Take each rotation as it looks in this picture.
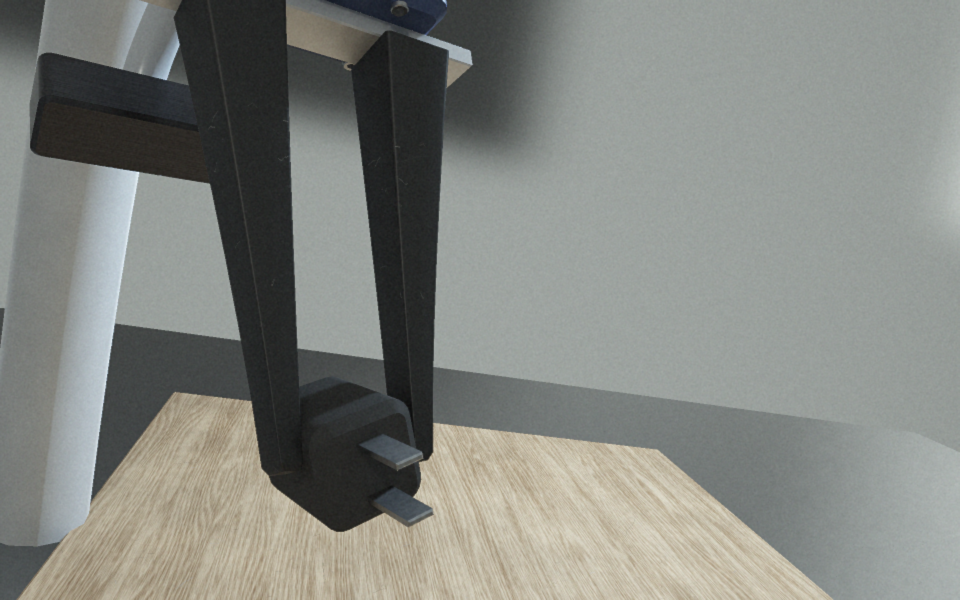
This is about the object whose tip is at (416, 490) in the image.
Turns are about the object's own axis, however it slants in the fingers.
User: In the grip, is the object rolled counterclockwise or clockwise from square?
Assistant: Counterclockwise
